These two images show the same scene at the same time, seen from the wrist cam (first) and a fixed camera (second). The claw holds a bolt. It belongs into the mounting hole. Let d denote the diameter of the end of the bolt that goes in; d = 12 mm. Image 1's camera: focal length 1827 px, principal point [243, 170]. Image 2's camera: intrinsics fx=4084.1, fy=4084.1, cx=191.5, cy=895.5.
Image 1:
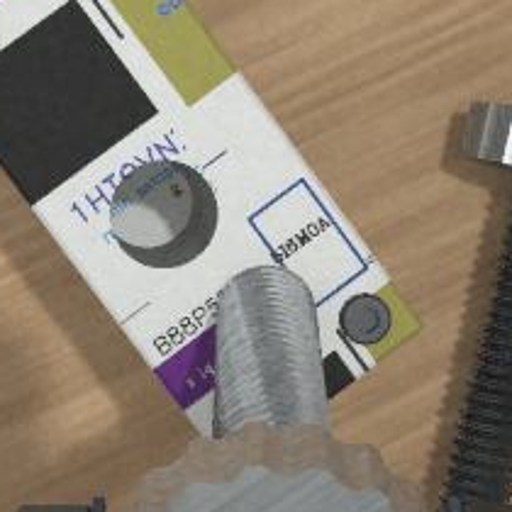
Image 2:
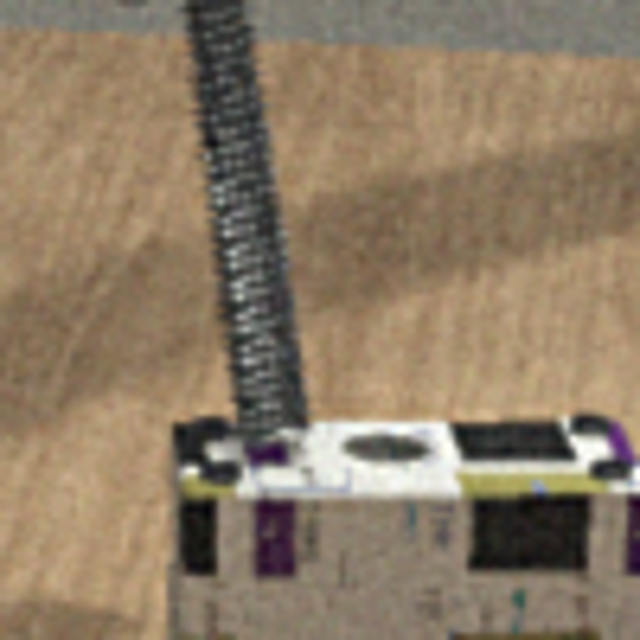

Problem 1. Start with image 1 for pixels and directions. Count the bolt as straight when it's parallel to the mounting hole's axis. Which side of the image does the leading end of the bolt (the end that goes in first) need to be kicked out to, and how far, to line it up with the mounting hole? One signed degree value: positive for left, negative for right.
5°

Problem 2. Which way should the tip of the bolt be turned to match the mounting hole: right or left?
Left

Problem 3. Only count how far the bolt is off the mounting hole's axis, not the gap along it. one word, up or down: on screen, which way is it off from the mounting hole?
down

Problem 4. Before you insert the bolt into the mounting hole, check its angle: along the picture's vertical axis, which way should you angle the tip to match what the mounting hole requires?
Down

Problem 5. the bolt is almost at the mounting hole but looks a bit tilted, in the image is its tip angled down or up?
its tip is angled up.

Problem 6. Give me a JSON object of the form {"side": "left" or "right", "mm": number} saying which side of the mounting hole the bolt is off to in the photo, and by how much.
{"side": "right", "mm": 12.0}
